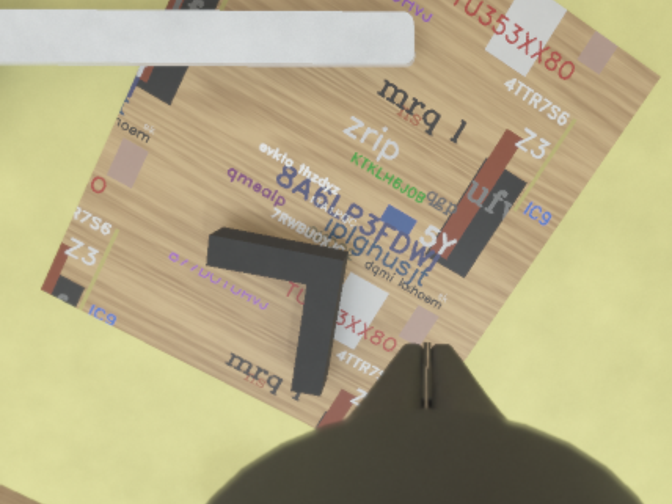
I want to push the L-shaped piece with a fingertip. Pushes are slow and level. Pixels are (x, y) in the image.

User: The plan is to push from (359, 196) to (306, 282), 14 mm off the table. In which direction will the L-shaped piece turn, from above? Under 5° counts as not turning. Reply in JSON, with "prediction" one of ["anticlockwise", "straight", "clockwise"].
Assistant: {"prediction": "straight"}
